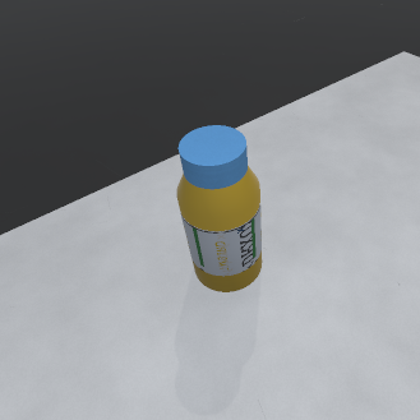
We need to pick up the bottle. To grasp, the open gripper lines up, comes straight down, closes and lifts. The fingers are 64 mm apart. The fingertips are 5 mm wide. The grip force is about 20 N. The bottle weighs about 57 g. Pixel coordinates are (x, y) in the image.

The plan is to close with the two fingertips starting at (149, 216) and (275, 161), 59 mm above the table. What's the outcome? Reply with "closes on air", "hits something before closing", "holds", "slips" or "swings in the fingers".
holds
